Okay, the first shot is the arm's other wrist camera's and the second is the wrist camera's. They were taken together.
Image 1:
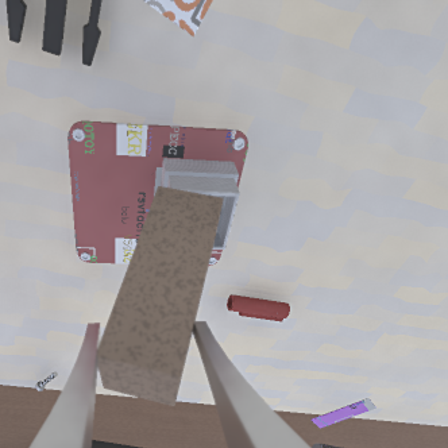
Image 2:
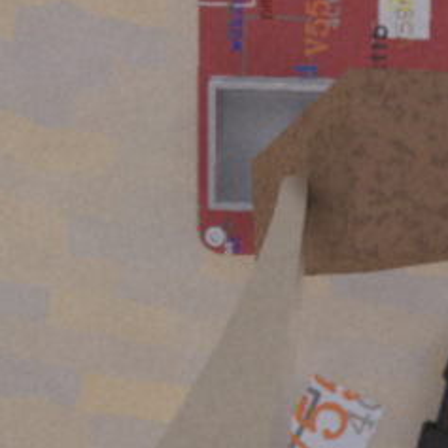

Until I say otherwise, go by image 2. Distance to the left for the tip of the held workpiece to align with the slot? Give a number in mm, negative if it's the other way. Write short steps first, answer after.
Tip at (310, 218), slot at (273, 147)
Gap along the axis ≈ 19.9 mm
Pushed straight in, it lands at (313, 207)
Its miss has a component of 40.0 px to the right
Scale that way ≈ 3.99 px/mm
Offset = 40.0 / 3.99 = 10.0 mm
Answer: 10.0
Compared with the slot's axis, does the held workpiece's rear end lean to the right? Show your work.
Tip at (310, 218)
50 mm back along its center line: (380, 187)
If it were straight, that would be at (297, 257)
The difference has a component of 83.5 px to the right
At about 5.85 px/mm, that's 83.5 / 5.85 = 14.3 mm
Its rear end leans asin(14.3 / 50) = 17° that way, so its tip points to the left
Answer: yes
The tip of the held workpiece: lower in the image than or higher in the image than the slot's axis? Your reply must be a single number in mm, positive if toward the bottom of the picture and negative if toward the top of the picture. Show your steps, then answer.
Tip at (310, 218), slot at (273, 147)
Gap along the axis ≈ 19.9 mm
Pushed straight in, it lands at (313, 207)
Its miss has a component of 60.8 px toward the bottom of the picture
Scale that way ≈ 3.95 px/mm
Offset = 60.8 / 3.95 = 15.4 mm
Answer: 15.4
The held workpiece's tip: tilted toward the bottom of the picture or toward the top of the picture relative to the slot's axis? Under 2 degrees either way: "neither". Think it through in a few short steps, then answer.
Tip at (310, 218)
50 mm back along its center line: (380, 187)
If it were straight, that would be at (297, 257)
The difference has a component of 65.9 px toward the top of the picture
At about 5.79 px/mm, that's 65.9 / 5.79 = 11.4 mm
Its rear end leans asin(11.4 / 50) = 13° that way, so its tip points toward the bottom of the picture
Answer: down
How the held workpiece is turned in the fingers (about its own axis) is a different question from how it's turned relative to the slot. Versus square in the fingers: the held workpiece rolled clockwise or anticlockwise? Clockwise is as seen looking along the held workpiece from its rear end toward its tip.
anticlockwise
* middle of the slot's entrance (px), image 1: (200, 222)
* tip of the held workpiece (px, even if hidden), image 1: (187, 215)
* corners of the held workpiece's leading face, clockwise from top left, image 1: (159, 186), (222, 197), (213, 242), (157, 231)
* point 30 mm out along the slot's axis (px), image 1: (209, 260)
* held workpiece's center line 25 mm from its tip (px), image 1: (174, 260)
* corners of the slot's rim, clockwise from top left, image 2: (215, 88), (331, 91), (329, 205), (214, 202)
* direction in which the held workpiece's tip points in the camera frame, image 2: [-0.35, 0.15, 0.92]
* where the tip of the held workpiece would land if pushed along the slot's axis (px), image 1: (183, 192)
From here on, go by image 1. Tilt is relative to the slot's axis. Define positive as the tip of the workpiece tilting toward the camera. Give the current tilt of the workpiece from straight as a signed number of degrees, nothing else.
8
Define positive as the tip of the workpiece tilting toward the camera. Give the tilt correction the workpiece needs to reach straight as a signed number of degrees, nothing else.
-8
